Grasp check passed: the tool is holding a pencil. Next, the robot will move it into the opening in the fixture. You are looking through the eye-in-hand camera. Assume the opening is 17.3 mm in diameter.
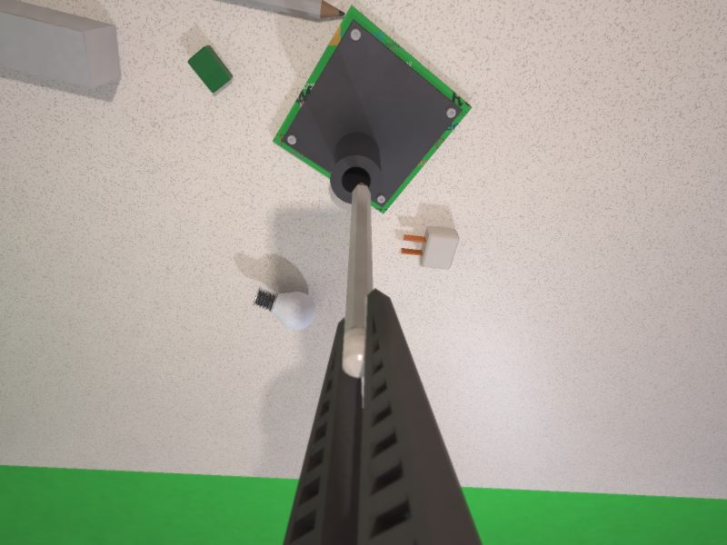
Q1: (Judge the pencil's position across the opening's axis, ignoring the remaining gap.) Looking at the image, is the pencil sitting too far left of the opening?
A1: No
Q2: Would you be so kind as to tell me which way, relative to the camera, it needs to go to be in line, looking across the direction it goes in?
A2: Toward the camera
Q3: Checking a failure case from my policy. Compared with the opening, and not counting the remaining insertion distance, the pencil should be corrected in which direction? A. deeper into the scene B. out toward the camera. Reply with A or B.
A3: B
